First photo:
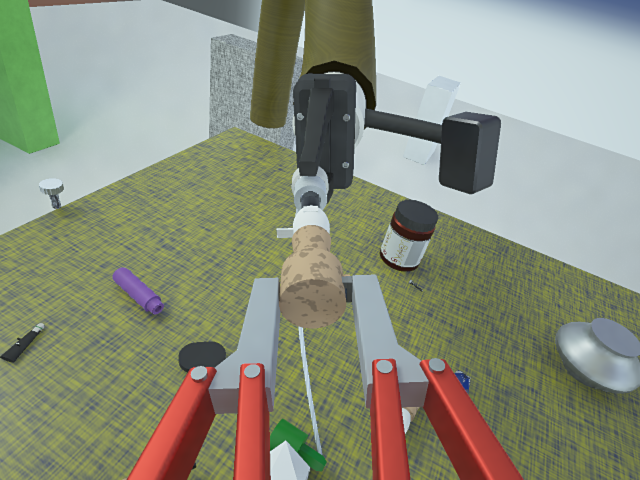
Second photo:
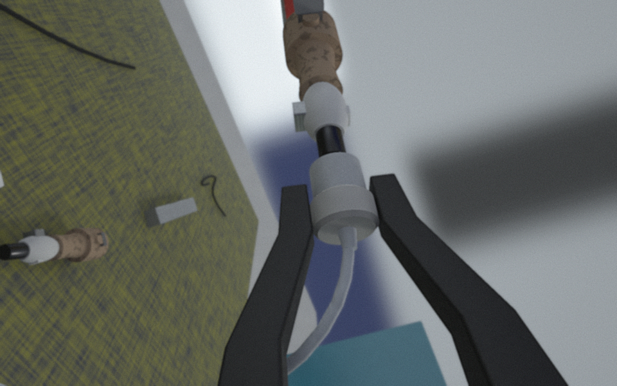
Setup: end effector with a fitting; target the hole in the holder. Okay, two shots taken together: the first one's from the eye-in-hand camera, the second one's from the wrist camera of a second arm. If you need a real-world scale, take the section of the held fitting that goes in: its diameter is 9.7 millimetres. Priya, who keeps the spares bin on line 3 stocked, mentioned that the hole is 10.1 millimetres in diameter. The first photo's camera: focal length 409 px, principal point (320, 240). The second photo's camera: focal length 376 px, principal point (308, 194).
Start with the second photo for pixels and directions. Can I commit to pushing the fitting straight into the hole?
Yes. It's lined up and straight, so slide it straight in.
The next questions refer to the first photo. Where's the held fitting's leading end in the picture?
(310, 203)
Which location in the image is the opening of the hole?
(310, 200)
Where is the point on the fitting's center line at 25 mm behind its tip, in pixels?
(311, 230)
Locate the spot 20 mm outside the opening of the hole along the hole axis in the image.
(311, 220)
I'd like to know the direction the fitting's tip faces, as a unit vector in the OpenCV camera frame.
[-0.03, -0.57, 0.82]
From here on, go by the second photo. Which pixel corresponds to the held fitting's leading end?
(333, 159)
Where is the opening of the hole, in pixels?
(335, 169)
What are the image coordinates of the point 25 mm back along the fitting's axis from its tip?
(323, 109)
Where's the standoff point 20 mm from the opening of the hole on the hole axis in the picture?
(326, 126)
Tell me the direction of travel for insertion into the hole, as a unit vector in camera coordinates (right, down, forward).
[0.11, 0.83, -0.55]
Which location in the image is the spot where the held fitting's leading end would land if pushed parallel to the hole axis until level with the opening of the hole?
(335, 169)
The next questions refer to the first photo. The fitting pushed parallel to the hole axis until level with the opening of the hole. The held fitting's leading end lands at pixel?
(310, 200)
